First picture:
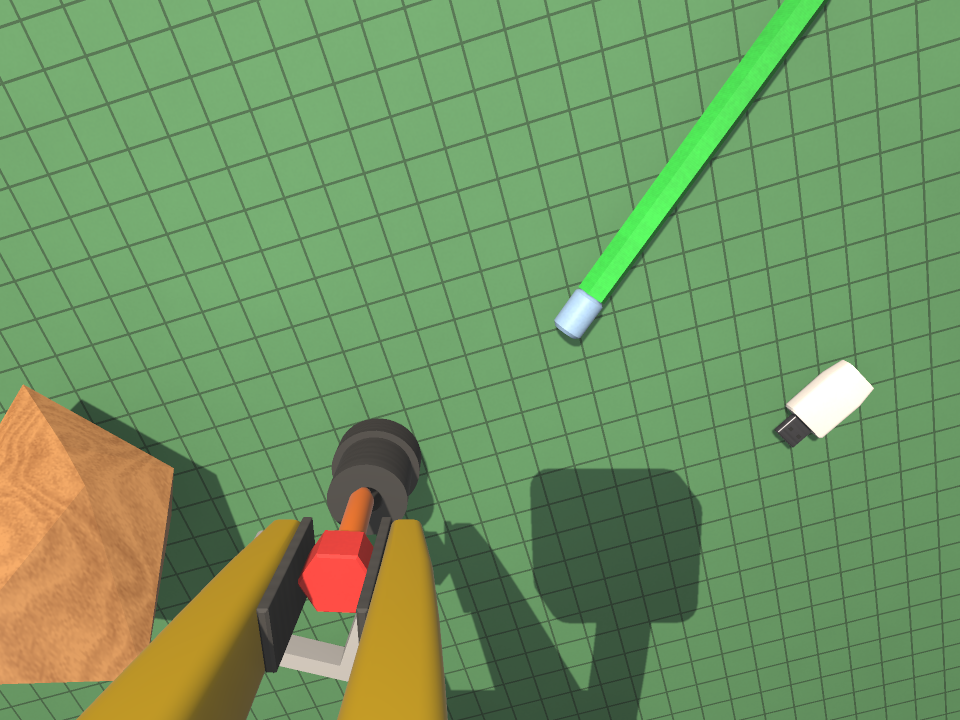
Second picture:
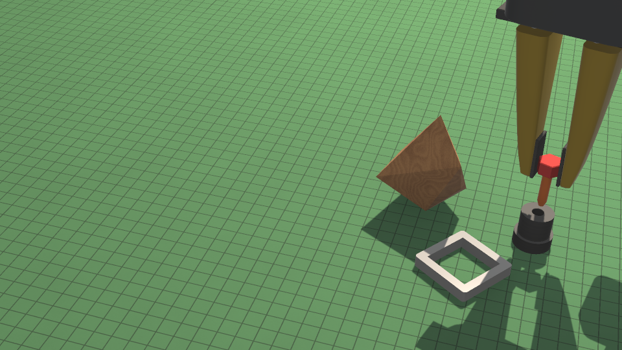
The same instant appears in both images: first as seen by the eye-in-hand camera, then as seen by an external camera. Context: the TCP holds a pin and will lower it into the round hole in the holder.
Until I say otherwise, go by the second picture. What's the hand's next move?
Move the pin 0.8 mm to the left and 3.8 mm toward the viewer. Then push it straight in.
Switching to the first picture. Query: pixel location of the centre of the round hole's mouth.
(367, 500)
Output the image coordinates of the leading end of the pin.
(363, 493)
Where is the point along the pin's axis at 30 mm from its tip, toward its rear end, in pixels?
(340, 573)
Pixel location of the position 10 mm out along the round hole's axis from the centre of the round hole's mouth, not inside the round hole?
(360, 523)
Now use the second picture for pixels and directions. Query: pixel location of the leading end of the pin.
(540, 204)
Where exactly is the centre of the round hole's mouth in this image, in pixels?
(538, 212)
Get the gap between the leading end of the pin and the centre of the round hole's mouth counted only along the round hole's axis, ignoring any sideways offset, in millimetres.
3.0 mm
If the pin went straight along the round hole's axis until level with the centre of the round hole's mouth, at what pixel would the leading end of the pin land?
(540, 208)
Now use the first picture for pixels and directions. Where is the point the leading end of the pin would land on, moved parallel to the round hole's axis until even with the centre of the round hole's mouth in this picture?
(365, 486)
